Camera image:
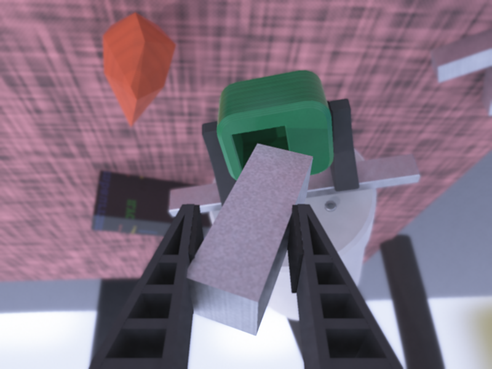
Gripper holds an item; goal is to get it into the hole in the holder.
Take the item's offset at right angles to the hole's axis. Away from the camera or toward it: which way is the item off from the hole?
toward
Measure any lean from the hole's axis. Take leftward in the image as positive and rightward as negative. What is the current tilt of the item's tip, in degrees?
-20°
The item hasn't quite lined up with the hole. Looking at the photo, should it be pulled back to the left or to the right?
It should be pulled back to the left.
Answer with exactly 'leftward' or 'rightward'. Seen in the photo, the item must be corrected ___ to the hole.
leftward
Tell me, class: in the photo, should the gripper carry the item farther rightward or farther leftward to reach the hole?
It should carry it farther leftward.
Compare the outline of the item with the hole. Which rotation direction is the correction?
Counterclockwise
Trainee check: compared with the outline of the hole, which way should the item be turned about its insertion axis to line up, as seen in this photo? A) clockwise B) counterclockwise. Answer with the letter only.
B
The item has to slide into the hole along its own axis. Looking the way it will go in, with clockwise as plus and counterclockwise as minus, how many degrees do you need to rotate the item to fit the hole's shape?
-12°
